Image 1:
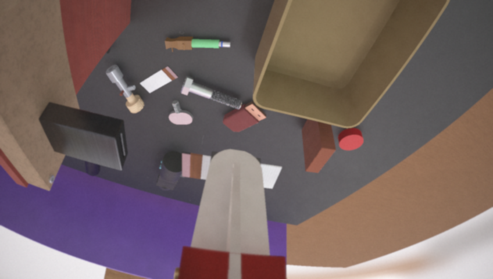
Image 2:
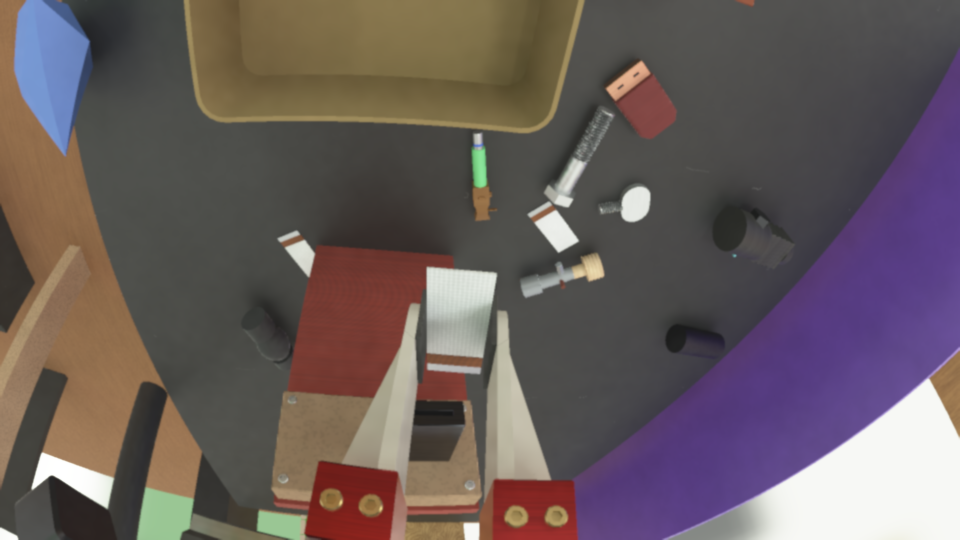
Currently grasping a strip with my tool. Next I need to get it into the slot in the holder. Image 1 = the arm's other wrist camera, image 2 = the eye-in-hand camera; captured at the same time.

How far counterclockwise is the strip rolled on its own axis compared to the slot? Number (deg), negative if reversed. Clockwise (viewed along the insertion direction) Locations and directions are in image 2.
-7.9
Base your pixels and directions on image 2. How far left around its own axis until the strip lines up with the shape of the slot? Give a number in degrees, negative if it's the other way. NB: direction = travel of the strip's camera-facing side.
-7.9
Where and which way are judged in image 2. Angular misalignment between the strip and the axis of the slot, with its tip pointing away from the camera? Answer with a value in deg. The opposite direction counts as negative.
2.0
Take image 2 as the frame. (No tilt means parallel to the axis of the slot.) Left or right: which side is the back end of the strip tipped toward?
Left
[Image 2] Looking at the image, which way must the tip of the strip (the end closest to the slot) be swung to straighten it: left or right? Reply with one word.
left
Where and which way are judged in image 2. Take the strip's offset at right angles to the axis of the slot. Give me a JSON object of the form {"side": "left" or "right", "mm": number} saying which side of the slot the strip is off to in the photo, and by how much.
{"side": "right", "mm": 4}
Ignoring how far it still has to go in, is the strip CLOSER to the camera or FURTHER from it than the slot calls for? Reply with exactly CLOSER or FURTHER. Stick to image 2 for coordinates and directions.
FURTHER
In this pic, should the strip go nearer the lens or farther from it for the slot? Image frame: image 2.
Nearer
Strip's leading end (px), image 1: (182, 164)
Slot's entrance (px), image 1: (122, 146)
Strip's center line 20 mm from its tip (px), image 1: (221, 170)
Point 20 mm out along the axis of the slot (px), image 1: (160, 156)
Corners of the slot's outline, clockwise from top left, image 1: (121, 133), (124, 155), (123, 158), (119, 137)
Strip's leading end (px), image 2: (453, 370)
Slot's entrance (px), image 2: (429, 412)
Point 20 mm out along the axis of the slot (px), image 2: (435, 388)
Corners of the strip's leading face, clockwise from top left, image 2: (427, 366), (480, 371), (479, 373), (427, 369)
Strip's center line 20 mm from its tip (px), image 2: (456, 336)
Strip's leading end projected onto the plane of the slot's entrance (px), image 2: (441, 410)
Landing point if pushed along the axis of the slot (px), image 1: (123, 150)
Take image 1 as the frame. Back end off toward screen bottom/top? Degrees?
Toward screen top, 3.7°
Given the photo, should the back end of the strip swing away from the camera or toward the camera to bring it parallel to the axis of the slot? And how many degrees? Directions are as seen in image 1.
Away, 6.0°
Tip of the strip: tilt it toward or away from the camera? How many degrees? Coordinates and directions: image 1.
Toward, 6.0°
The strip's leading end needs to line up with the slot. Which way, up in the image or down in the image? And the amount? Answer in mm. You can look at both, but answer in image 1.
Up, 2 mm
